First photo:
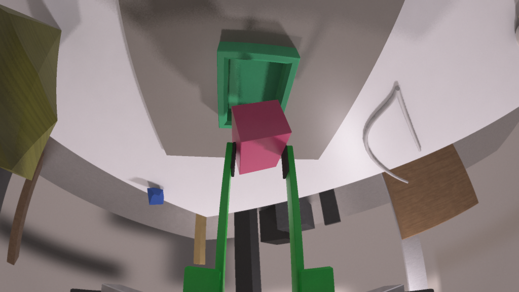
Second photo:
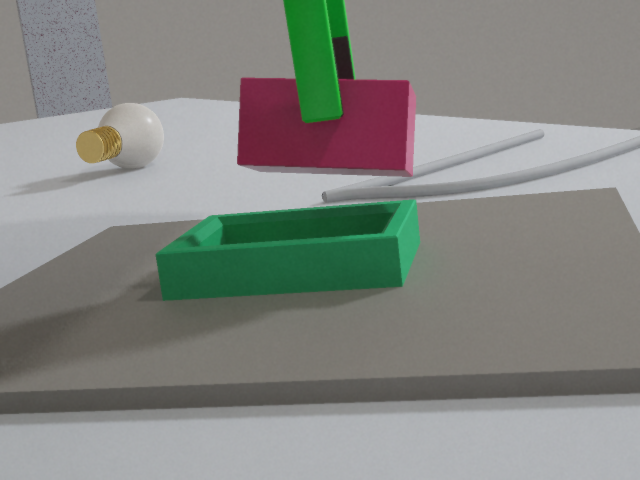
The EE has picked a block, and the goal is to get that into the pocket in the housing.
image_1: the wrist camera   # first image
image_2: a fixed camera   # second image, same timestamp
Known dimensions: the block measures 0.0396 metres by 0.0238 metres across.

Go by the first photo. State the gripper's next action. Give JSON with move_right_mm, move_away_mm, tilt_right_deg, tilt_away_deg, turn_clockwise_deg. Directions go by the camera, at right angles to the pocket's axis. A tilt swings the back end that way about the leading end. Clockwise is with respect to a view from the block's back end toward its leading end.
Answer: {"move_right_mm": 1.5, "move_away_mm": -10.3, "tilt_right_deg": -13, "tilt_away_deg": -8, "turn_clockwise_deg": 2}

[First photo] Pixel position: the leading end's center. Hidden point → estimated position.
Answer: (252,125)

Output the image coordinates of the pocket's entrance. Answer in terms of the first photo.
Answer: (253,97)

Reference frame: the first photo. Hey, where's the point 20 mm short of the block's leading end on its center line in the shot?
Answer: (261,155)

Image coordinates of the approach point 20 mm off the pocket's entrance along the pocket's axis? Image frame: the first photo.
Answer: (254,122)

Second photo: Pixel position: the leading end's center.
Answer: (327,171)

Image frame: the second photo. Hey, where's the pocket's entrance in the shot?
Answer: (292,224)

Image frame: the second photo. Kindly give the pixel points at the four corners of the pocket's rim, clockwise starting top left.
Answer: (185,245), (222,218), (392,204), (376,231)

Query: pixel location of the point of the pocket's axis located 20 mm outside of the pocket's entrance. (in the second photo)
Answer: (282,144)

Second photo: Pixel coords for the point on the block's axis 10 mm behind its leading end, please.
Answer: (329,130)

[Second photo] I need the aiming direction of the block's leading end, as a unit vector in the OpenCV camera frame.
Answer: [-0.04, 1.00, 0.01]

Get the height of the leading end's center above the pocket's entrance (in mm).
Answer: 13 mm

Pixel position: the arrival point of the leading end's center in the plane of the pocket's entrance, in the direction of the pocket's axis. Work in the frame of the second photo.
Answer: (333,221)

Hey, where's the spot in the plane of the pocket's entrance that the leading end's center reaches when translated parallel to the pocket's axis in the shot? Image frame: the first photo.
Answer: (251,110)

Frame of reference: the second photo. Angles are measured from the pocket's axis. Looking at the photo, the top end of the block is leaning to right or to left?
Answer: right
